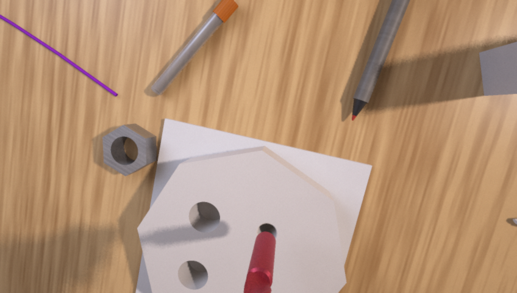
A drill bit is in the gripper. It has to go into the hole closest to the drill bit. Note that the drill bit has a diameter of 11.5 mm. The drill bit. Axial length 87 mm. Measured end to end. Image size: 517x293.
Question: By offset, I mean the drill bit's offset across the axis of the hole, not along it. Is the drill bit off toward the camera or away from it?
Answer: toward

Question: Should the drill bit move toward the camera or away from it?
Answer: away

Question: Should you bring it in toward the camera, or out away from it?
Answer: Out away from it
